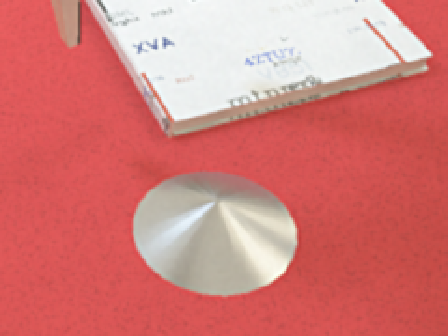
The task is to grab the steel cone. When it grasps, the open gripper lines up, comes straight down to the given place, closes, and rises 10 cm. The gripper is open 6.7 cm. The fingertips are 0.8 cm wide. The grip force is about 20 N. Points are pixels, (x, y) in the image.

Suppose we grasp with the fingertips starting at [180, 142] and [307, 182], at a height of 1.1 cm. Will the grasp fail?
Yes.
